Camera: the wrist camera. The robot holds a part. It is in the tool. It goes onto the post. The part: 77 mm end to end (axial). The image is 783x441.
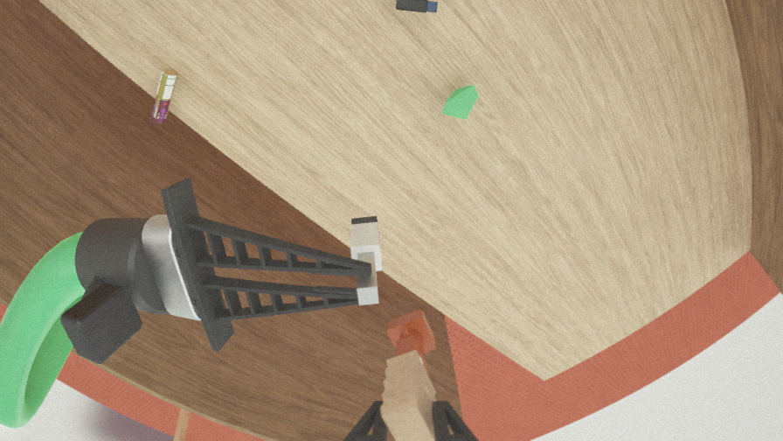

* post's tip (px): [367, 296]
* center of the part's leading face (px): [411, 330]
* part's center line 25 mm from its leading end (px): [411, 355]
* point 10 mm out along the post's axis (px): [368, 308]
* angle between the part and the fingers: 11°
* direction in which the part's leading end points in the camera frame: [0.05, -0.17, 0.98]
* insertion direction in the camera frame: [-0.08, -0.36, 0.93]
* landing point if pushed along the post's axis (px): [410, 327]
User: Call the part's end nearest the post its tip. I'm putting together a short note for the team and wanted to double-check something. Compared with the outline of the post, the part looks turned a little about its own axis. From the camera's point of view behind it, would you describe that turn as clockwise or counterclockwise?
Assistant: Counterclockwise
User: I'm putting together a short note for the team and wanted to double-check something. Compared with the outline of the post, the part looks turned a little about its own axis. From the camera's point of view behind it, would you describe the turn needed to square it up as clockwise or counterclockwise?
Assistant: Clockwise
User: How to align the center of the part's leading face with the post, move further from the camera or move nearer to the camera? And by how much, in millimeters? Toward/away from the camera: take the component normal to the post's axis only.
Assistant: nearer, 22 mm
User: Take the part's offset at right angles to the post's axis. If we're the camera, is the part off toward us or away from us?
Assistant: away from us
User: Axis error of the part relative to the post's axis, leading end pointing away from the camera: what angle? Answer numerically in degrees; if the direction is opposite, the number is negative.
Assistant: 12
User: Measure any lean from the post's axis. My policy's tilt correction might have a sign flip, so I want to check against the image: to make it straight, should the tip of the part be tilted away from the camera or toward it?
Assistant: The tip should be tilted toward the camera.
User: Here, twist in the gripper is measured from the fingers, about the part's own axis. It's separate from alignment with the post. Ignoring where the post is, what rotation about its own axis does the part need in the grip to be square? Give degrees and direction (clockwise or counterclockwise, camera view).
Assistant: 22° clockwise
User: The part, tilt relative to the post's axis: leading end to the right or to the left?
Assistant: right
